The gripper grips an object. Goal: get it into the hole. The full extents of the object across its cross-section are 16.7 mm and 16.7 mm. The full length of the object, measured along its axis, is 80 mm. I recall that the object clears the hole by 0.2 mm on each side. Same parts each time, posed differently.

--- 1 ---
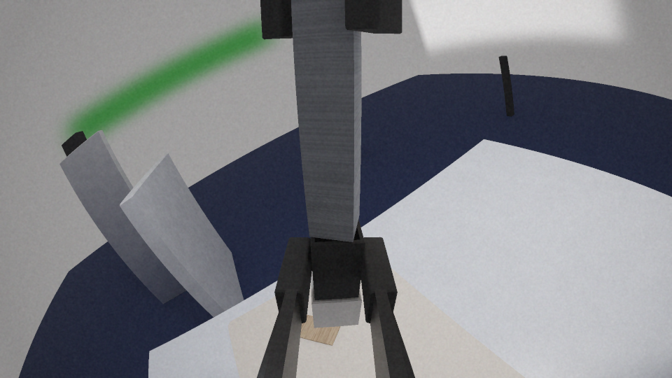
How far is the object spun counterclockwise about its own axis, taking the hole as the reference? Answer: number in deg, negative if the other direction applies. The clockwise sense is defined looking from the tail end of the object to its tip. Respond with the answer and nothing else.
-17
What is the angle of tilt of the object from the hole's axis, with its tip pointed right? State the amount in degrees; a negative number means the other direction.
2
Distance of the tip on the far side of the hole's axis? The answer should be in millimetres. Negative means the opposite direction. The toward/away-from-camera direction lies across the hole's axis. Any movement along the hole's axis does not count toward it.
0.0
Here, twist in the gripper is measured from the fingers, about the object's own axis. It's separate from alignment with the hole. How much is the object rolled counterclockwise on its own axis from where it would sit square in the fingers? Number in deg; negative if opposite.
21
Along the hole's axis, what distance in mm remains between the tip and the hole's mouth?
0.5 mm

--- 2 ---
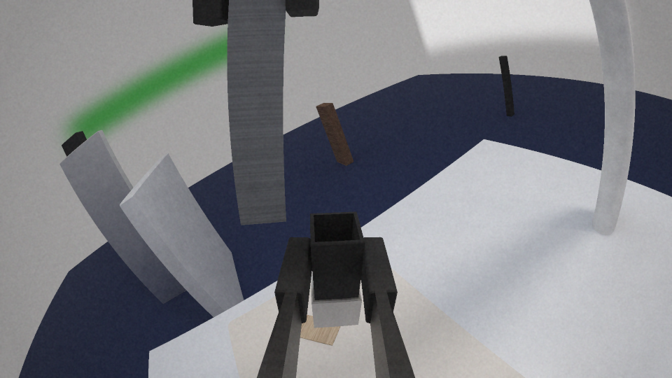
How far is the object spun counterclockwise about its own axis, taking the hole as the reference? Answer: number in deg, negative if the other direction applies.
10
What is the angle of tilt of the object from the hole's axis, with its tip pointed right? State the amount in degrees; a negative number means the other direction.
-3
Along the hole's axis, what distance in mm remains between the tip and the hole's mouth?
7.7 mm

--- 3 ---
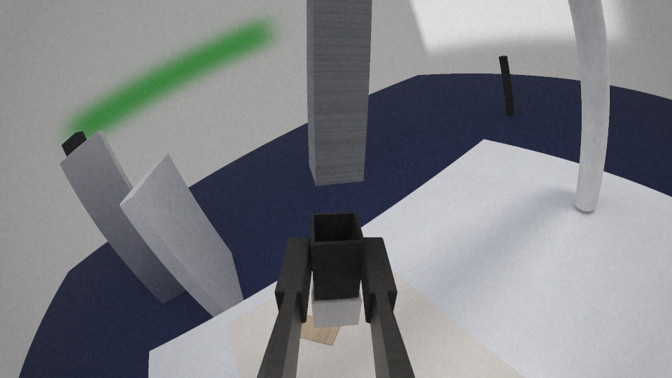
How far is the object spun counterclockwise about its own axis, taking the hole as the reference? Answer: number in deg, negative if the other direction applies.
8
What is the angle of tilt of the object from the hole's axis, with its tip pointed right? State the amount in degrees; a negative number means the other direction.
0
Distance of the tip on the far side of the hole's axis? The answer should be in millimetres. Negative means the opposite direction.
4.4
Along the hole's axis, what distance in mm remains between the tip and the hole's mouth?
21.9 mm

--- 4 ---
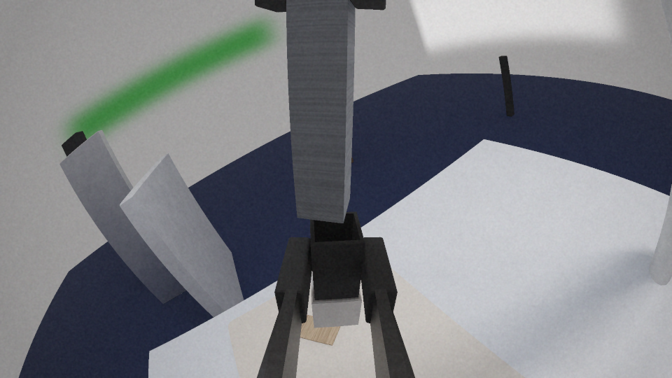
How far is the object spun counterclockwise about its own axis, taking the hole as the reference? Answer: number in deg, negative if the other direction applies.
-16
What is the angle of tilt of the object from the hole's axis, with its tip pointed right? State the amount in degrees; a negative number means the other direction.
0
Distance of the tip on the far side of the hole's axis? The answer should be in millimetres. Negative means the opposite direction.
-0.1
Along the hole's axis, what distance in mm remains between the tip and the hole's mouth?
9.5 mm

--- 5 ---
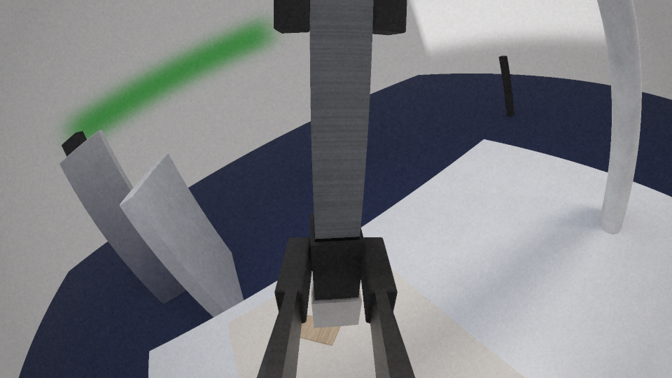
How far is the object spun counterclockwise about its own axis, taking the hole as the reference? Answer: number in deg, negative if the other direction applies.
0
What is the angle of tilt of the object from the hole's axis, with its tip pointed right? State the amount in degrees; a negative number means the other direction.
0
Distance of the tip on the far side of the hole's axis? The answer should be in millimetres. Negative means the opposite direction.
0.0
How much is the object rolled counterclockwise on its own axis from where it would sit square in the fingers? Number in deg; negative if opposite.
0
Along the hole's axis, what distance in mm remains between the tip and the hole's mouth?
1.4 mm

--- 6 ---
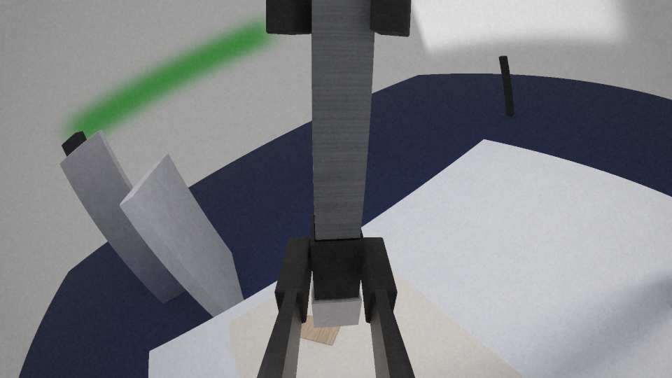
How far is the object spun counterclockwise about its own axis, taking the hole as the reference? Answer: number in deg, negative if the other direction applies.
0
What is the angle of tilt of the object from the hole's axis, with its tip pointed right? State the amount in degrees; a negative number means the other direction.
0
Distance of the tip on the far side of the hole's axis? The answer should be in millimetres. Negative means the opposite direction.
-0.1
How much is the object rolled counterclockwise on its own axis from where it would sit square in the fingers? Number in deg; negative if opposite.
23
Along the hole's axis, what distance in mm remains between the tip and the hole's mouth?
1.0 mm

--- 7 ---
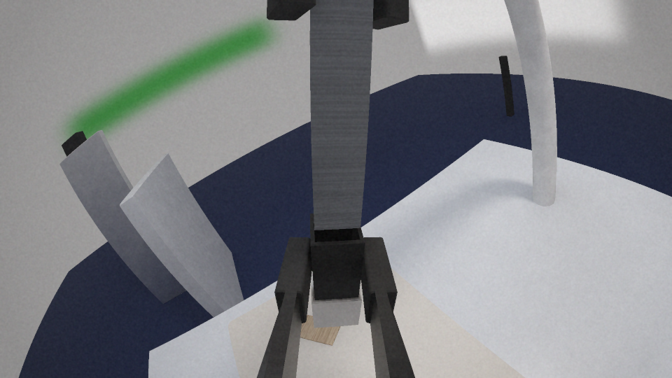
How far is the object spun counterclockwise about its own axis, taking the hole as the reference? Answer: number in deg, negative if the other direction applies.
0
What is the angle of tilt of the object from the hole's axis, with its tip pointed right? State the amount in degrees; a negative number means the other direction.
0
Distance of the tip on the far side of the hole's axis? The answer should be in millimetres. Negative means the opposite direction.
0.0
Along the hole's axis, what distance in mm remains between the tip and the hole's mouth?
5.6 mm

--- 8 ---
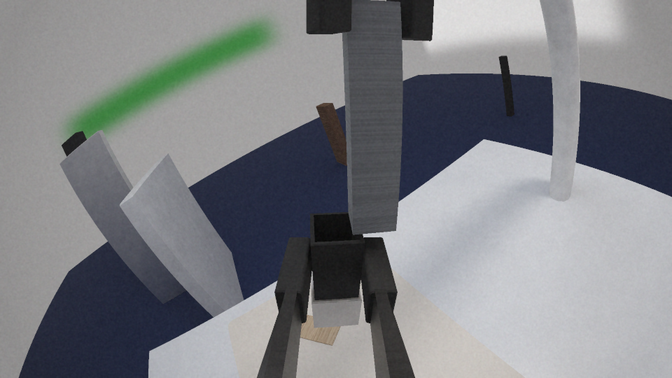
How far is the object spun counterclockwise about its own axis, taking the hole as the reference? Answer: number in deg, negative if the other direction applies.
-2
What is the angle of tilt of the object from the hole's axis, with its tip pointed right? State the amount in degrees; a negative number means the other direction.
4
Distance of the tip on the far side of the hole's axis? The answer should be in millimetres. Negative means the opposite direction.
3.1
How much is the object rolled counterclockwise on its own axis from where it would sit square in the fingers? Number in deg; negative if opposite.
-17
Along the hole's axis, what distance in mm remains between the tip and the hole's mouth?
1.4 mm
